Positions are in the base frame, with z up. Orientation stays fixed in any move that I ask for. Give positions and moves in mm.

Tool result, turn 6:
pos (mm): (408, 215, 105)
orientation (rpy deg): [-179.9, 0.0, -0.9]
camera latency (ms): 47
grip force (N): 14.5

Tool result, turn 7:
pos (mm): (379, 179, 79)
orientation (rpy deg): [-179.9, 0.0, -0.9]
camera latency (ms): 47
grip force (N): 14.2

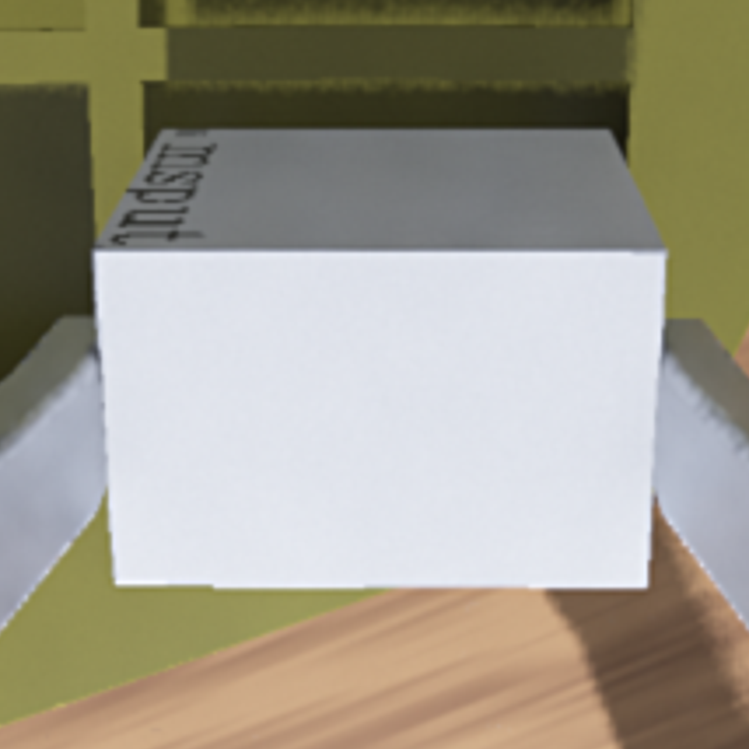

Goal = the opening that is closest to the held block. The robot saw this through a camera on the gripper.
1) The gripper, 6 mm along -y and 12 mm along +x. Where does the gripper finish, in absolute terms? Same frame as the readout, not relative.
(391, 173, 79)
